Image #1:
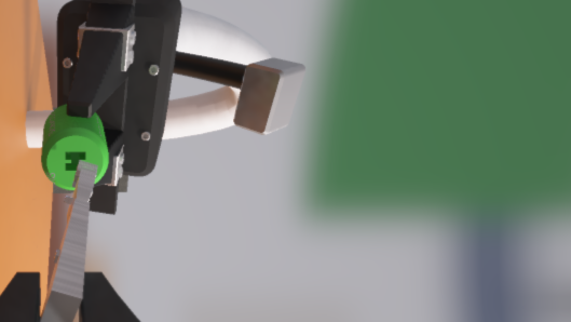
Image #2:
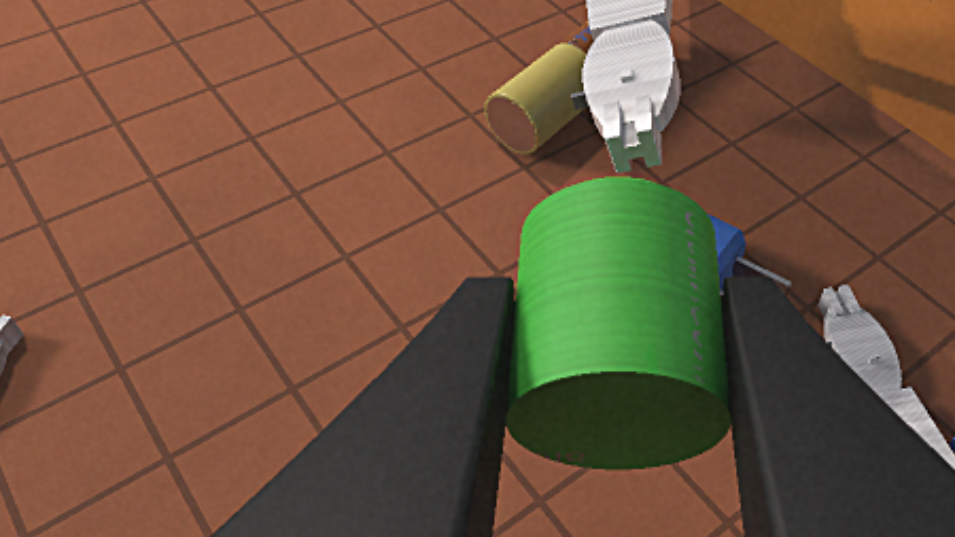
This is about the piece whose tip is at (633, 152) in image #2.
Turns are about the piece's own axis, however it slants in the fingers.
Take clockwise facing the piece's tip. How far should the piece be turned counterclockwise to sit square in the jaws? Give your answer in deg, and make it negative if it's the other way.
-15
